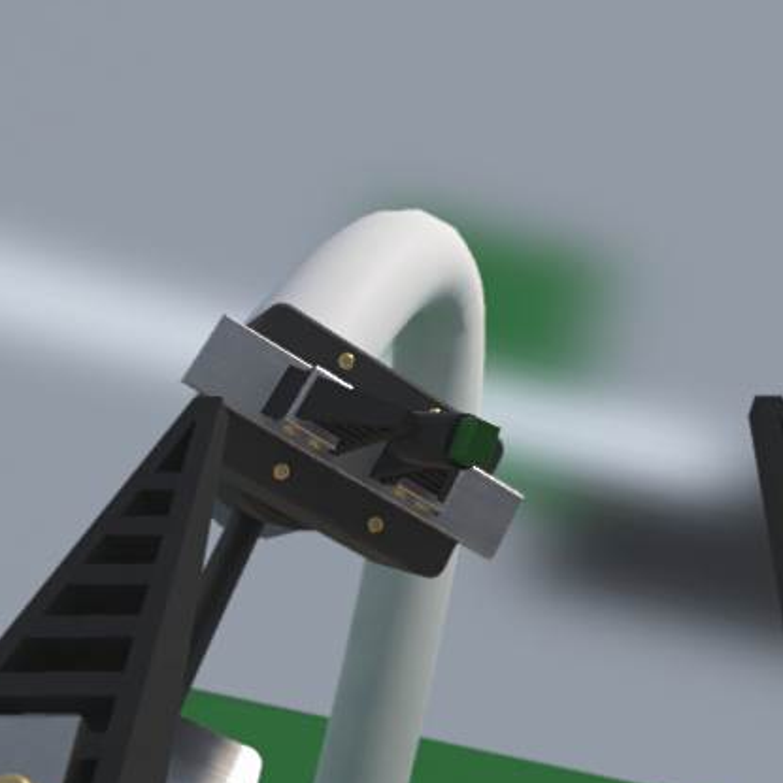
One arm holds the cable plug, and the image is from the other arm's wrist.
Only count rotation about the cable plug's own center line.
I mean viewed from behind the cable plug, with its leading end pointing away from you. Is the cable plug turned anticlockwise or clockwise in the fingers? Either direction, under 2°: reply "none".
clockwise

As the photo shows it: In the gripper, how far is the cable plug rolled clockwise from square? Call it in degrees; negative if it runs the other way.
-8

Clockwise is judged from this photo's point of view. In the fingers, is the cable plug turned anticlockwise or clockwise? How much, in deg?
8° anticlockwise

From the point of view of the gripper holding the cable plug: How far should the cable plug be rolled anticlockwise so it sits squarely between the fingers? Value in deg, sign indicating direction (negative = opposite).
8
